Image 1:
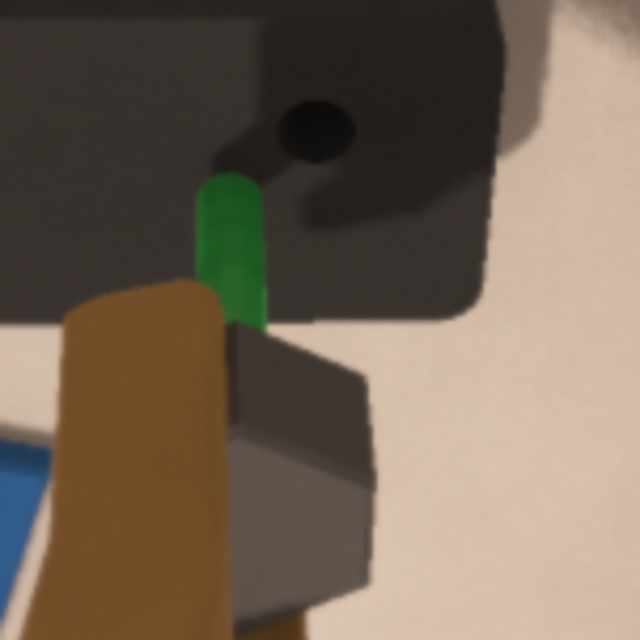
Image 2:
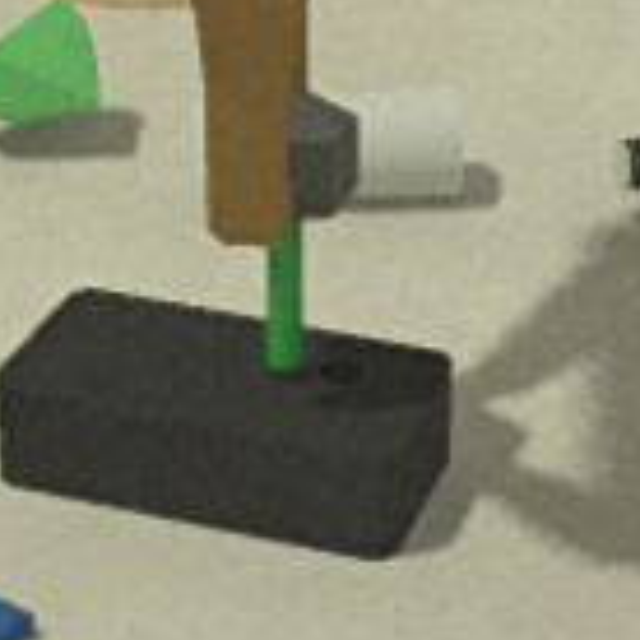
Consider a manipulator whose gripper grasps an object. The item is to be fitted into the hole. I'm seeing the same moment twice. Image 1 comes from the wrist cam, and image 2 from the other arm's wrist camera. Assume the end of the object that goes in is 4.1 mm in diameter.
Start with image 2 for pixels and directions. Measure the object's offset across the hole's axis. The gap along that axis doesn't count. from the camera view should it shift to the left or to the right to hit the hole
to the right
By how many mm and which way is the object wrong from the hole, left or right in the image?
6.4 mm left
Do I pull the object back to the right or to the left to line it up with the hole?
right
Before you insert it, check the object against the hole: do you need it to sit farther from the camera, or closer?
Farther
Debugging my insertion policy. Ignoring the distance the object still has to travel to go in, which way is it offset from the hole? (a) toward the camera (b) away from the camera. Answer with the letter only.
a
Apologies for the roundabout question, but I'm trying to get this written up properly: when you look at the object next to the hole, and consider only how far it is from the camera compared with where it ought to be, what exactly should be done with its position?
Move it farther from the camera
